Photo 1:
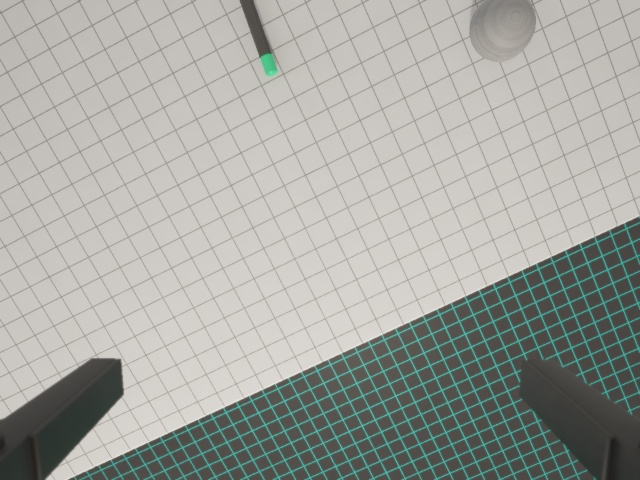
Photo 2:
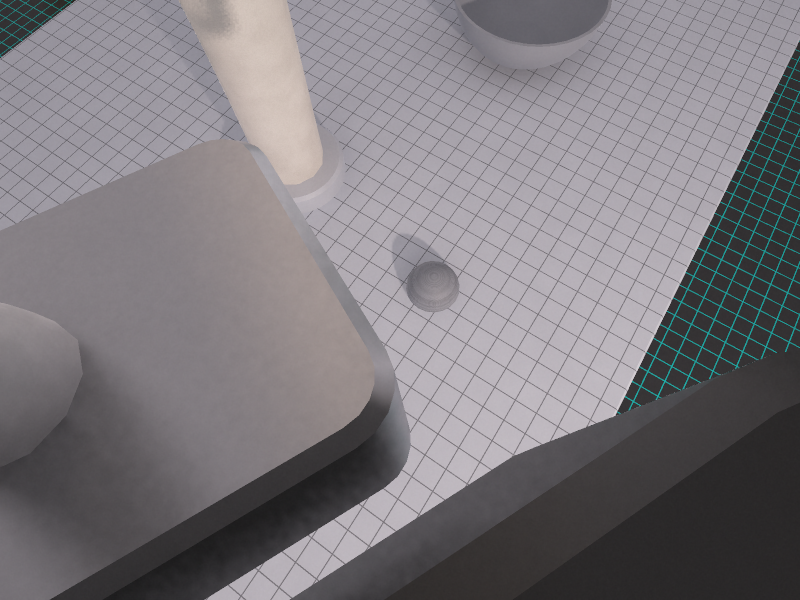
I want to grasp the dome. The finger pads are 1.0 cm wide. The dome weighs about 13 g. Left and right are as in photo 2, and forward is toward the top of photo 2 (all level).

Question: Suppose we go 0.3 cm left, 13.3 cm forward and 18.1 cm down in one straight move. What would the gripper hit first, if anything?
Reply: Nothing
